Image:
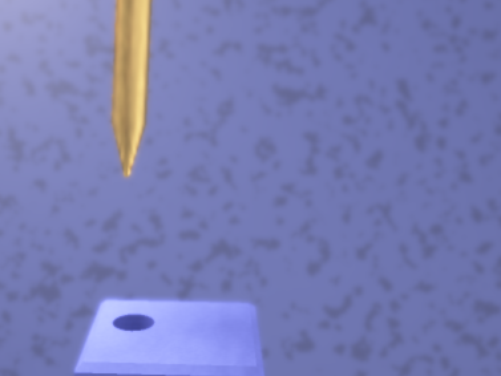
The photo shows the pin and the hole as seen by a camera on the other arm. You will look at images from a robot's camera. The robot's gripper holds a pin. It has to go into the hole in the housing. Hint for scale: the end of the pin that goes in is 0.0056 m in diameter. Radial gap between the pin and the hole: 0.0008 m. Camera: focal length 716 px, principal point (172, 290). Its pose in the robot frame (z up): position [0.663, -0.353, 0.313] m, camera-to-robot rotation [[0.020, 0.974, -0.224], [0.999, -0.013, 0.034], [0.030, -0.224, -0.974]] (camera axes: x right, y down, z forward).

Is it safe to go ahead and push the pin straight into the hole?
No. Swing the pin's tail end 4° left and 9° toward the camera, pivoting on its tip. Move the pin 0.6 mm right and 1.1 mm toward the camera. Then guide it straight in.
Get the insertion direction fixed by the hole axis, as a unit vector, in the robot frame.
[0.82, 0.00, -0.57]
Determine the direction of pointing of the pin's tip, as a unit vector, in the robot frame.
[0.90, -0.06, -0.42]
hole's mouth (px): (133, 322)
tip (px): (126, 177)
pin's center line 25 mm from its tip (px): (133, 12)
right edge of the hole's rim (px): (154, 321)
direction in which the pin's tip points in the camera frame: [-0.06, 0.98, 0.21]
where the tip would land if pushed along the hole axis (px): (129, 319)
